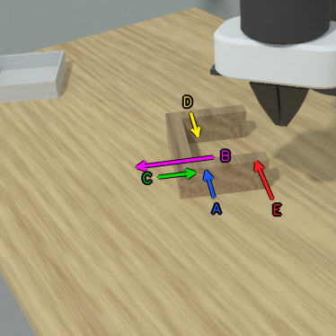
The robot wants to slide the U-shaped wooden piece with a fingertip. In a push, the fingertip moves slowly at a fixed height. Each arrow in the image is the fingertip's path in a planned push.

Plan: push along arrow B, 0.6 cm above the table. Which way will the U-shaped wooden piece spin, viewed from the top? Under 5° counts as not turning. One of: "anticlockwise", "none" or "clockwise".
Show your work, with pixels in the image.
The push goes from [212, 157] to [137, 166].
In the image, it goes mostly left.
The center of mass is at [202, 150]. Projected to the push's height, it's at [203, 158].
The push's line passes through the center of mass.
Pushing left, through the center of mass, slides it with almost no turn.
Answer: none
